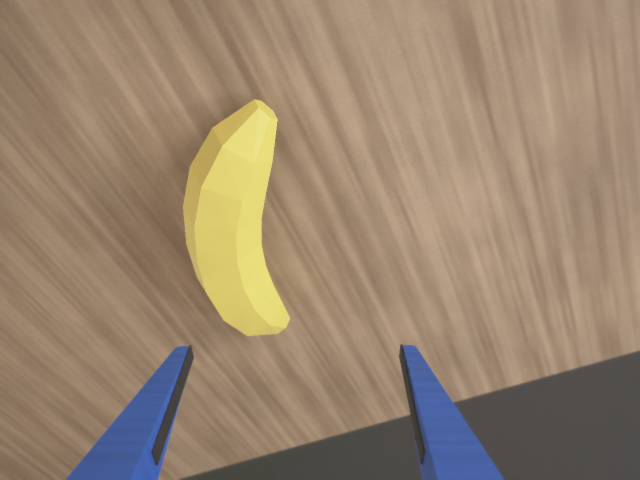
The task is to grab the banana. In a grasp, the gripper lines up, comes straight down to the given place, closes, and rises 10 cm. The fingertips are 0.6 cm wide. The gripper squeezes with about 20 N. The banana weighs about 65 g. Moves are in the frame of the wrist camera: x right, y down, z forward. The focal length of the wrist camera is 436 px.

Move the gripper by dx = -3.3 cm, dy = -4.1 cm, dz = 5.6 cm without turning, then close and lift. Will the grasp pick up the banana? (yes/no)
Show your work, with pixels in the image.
Open fingertips: (156, 232) and (305, 231)
Their height above the table: 0.8 cm
Way in: clear.
The fingers overlap it by 2.1 cm from their tips.
Width at the pads: 3.3 cm
Once gripped, the pads press on it head-on.
Weight: about 65 g
Center of mass: (235, 242), 0.5 cm horizontally from the middle of where it's gripped
The pads can hold that.
Answer: yes
